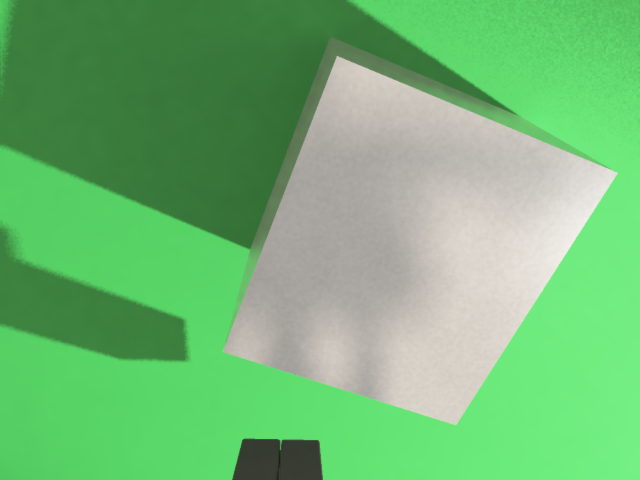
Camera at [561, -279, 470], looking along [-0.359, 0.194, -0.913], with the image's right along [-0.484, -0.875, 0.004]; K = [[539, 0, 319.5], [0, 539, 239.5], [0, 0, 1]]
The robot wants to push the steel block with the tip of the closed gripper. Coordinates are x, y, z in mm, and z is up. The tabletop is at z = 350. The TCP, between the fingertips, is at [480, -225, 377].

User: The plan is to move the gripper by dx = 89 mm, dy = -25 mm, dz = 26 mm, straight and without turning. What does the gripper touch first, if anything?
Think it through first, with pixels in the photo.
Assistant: Path of the gripper's tip: [280, 460] to [65, 59]
Height above the table: 27 mm to 53 mm
After 33 mm, a finger hits the steel block at [278, 368].
Answer: The steel block
